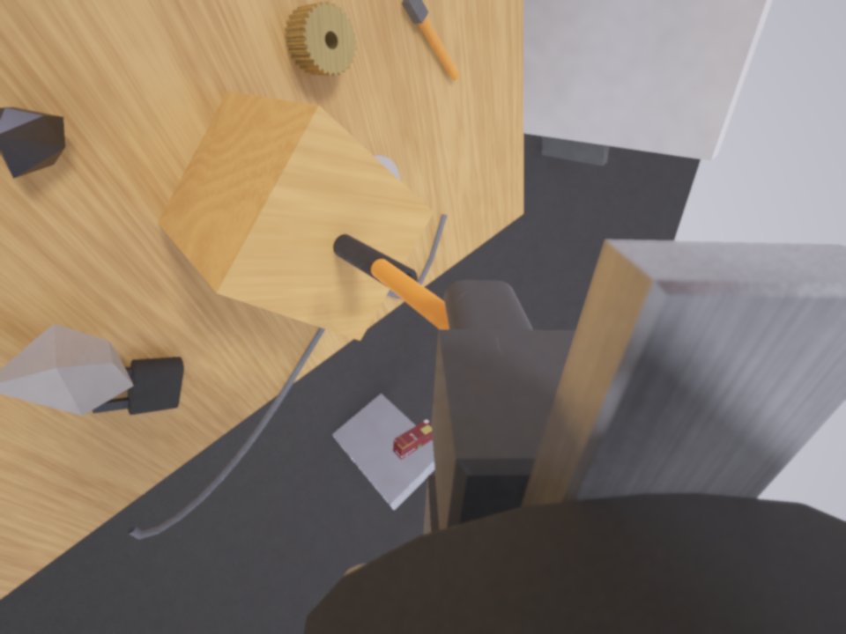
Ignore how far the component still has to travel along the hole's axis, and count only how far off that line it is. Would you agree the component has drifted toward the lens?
Yes
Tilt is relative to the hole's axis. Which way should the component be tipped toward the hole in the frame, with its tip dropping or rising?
dropping
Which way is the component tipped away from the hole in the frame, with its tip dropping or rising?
rising
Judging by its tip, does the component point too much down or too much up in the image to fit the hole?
up
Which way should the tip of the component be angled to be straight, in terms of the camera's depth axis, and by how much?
Toward the camera, 9°
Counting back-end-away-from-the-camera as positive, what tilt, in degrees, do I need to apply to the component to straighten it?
9 degrees
